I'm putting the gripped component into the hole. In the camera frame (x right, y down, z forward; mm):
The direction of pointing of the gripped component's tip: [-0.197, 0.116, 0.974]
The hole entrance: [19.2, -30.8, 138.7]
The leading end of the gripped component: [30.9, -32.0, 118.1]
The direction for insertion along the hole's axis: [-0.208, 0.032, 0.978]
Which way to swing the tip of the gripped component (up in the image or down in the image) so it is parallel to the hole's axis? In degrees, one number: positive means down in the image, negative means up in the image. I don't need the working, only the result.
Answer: -5
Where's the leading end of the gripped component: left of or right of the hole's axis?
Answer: right
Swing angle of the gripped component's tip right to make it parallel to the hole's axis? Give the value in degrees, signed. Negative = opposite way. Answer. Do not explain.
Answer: -1
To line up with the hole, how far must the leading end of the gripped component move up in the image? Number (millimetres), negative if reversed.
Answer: -1
